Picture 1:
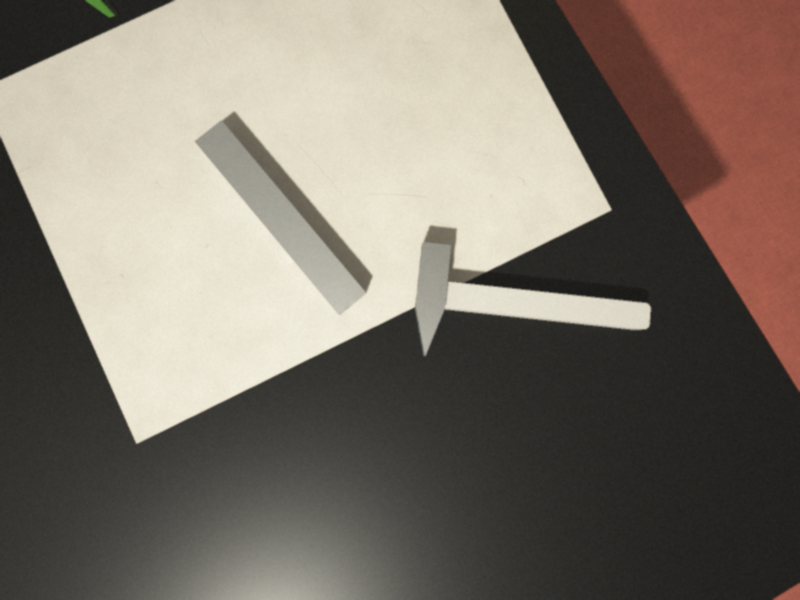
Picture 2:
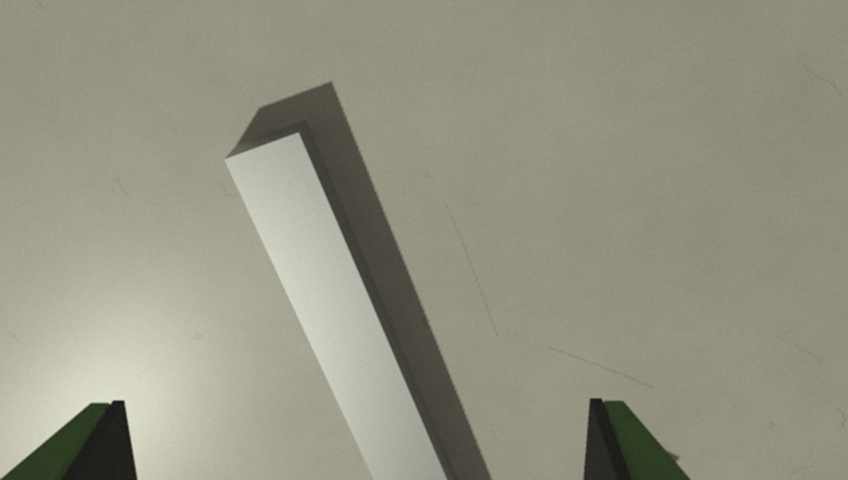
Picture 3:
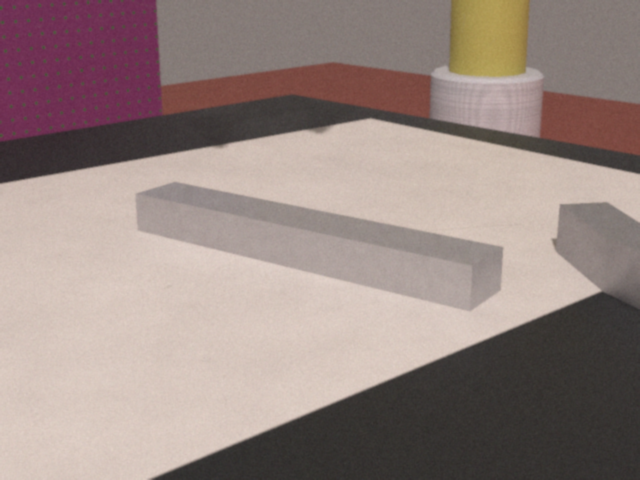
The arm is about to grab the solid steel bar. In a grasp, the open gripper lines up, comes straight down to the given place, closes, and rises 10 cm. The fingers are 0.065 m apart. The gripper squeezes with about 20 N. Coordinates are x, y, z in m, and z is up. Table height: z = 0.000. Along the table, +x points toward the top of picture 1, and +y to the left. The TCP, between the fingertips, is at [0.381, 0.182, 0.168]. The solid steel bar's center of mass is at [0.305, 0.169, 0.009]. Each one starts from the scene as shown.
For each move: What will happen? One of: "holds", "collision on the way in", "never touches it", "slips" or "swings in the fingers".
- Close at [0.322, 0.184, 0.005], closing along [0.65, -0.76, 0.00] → holds
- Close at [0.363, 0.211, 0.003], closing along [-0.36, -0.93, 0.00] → slips
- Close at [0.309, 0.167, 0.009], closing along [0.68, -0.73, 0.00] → holds
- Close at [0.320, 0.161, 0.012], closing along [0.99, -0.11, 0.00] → collision on the way in
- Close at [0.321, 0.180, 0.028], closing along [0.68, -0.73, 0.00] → never touches it
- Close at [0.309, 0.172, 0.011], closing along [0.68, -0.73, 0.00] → holds
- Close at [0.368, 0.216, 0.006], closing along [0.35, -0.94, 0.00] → swings in the fingers
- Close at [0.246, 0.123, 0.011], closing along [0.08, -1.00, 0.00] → swings in the fingers
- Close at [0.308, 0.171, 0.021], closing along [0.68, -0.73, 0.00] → never touches it
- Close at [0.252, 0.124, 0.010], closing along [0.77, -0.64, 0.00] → swings in the fingers
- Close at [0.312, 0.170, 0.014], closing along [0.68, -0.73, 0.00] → holds
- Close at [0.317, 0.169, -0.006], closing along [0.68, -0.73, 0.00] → collision on the way in
